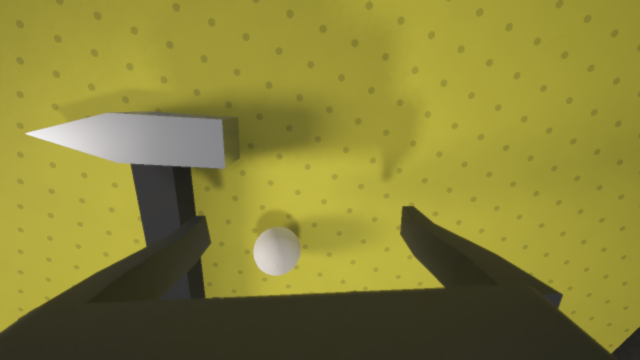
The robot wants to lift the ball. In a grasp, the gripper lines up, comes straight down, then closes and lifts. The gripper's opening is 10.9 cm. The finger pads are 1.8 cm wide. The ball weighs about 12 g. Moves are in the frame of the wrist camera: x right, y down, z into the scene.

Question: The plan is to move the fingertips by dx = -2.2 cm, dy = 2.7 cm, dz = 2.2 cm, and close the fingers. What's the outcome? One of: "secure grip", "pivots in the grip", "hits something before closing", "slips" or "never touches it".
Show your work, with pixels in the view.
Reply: Open fingertips: (191, 263) and (356, 256)
Their height above the table: 3.1 cm
Way in: clear.
The fingers overlap it by 0.3 cm from their tips.
They meet a corner or a slope.
That's too steep for friction to hold.
Answer: slips

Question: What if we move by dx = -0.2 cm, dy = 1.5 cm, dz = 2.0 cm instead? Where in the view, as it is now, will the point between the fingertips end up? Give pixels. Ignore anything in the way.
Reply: (303, 242)

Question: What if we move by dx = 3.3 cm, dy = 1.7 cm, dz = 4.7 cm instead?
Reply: (351, 235)

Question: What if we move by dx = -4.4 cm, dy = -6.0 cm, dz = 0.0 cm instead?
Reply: (226, 118)
